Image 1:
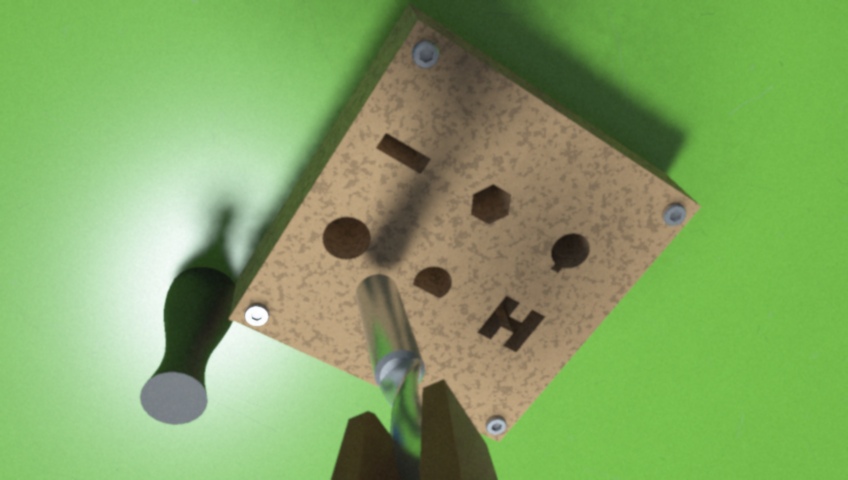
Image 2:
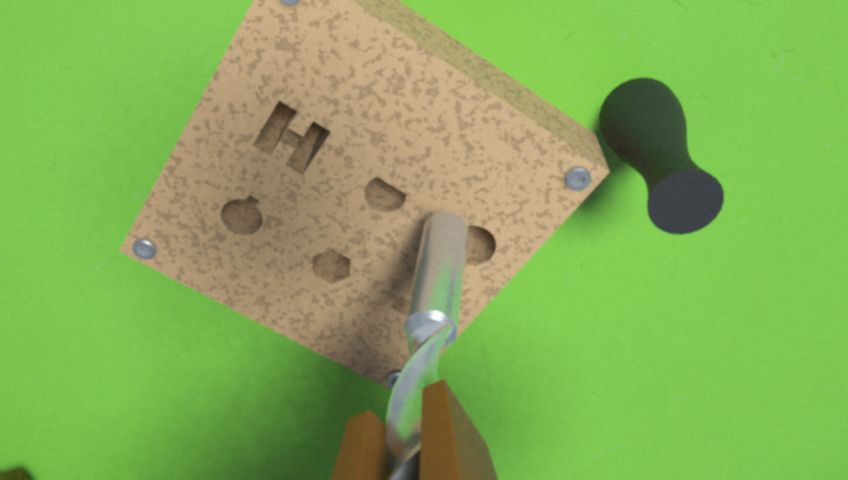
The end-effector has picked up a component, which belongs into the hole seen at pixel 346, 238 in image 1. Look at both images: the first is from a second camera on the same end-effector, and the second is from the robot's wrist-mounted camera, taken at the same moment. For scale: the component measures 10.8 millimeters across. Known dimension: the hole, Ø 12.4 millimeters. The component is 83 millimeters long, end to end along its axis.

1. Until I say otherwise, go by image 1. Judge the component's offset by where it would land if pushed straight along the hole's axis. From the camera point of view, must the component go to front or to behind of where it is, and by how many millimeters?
To front, 11.0 mm
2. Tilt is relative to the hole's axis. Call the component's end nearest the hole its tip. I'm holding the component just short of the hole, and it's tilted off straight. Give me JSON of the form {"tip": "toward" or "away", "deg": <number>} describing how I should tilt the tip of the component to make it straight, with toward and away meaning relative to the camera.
{"tip": "toward", "deg": 2.9}
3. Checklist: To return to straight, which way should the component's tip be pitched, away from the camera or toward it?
The tip should be pitched 2.9° toward the camera.
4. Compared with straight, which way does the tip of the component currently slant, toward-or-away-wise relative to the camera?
Away from the camera
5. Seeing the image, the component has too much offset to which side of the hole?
The right
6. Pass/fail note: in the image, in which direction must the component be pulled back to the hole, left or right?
Left
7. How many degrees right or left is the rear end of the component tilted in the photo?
4.7° right.
